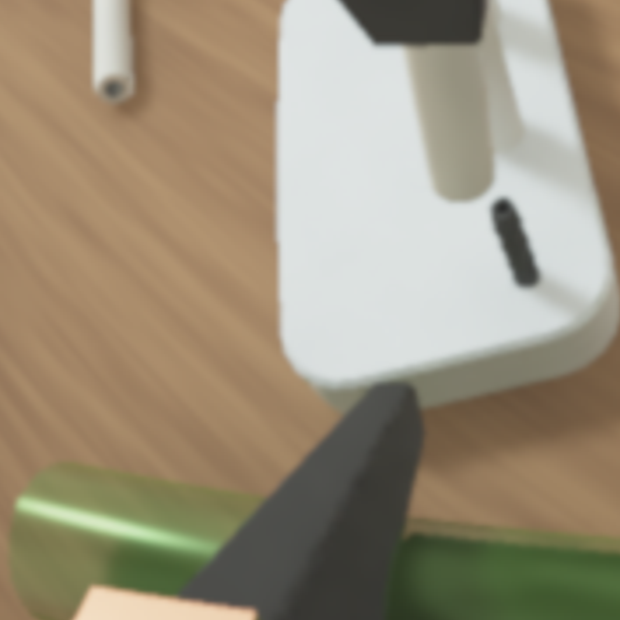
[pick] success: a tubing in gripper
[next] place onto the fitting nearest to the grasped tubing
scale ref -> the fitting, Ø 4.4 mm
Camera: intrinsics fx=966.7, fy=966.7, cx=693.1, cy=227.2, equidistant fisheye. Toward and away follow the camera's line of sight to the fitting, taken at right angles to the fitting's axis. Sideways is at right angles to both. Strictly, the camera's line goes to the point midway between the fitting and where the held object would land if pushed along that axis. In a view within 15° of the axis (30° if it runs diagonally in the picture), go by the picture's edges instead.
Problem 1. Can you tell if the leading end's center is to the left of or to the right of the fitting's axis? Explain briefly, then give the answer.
Leading end at (462, 177), fitting at (501, 207)
Gap along the axis ≈ 7.0 mm
Pushed straight on, it lands at (475, 208)
Its miss has a component of 25.6 px to the left
Scale that way ≈ 7.62 px/mm
Offset = 25.6 / 7.62 = 3.4 mm
So: left
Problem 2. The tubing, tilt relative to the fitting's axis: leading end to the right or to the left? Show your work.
Leading end at (462, 177)
20 mm back along its center line: (445, 69)
If it were straight, that would be at (421, 70)
The difference has a component of 22.4 px to the right
At about 9.14 px/mm, that's 22.4 / 9.14 = 2.5 mm
Its top leans asin(2.5 / 20) = 7° that way, so its leading end points to the left
So: left
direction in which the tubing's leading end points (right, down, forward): [-0.09, 0.54, 0.83]
